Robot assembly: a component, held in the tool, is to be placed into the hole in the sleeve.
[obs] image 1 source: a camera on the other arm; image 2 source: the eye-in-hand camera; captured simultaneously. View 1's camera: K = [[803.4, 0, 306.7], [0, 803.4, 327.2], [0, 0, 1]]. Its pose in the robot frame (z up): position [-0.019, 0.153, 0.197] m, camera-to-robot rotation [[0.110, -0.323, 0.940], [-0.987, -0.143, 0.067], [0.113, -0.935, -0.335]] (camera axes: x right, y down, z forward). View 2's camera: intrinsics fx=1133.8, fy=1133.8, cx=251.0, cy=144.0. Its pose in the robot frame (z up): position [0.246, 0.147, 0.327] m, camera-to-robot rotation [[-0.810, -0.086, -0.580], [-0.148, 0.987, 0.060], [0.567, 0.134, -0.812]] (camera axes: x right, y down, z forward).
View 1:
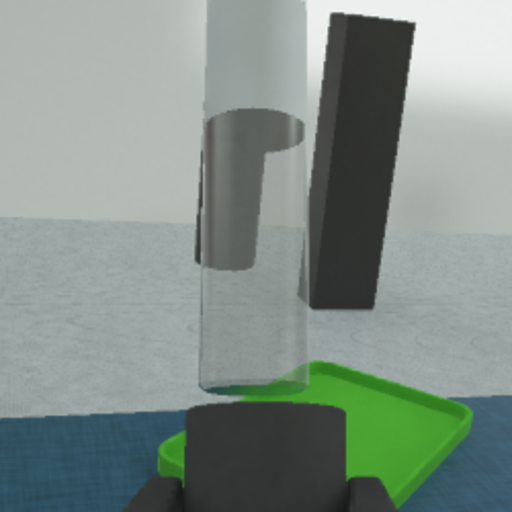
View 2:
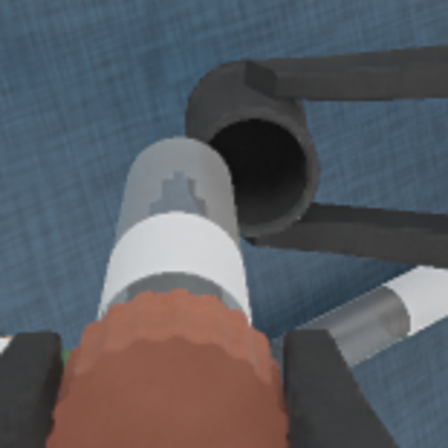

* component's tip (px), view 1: (253, 391)
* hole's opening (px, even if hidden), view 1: (266, 410)
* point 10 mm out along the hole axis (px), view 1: (267, 354)
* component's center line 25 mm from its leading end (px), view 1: (254, 267)
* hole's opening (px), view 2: (253, 173)
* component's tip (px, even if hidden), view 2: (179, 187)
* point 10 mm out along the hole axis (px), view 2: (255, 185)
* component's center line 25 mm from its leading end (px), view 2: (178, 223)
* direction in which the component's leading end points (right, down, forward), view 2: [-0.05, -0.23, 0.97]
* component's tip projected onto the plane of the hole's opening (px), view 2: (179, 181)
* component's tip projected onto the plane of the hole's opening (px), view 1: (253, 419)

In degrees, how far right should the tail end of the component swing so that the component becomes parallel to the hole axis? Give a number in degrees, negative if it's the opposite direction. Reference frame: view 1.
0

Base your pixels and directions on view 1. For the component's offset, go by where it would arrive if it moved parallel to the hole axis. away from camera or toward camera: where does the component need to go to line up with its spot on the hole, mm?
toward camera, 15.3 mm

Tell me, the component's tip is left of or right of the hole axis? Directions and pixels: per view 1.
left

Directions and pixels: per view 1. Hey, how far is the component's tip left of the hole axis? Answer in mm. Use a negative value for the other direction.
+2.4

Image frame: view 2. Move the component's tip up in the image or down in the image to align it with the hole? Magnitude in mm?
1.5 mm up

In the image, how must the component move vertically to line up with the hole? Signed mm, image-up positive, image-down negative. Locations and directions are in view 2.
+1.5 mm
